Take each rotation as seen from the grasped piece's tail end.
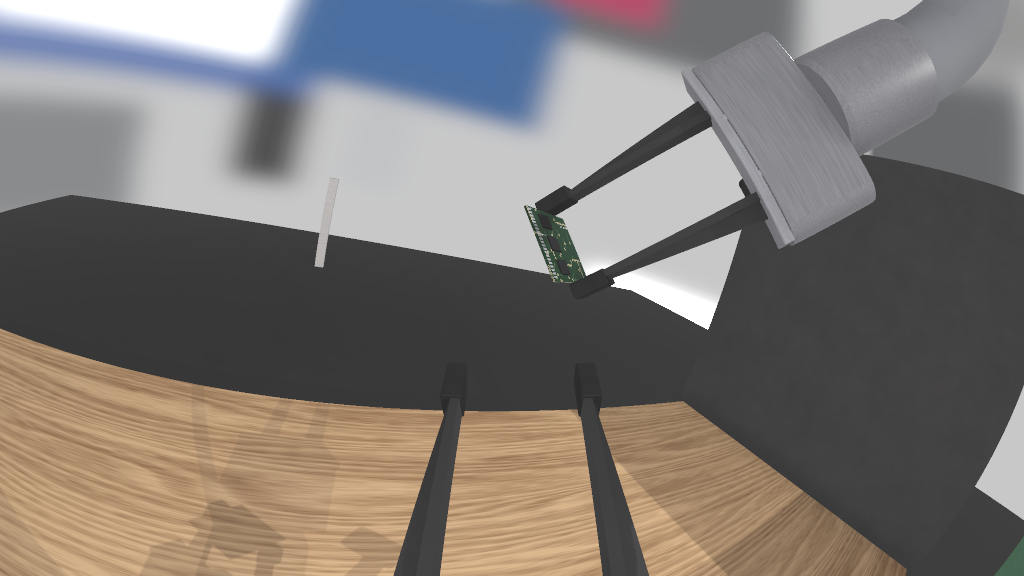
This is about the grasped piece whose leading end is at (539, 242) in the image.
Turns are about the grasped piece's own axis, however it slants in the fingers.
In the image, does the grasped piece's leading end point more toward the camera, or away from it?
toward
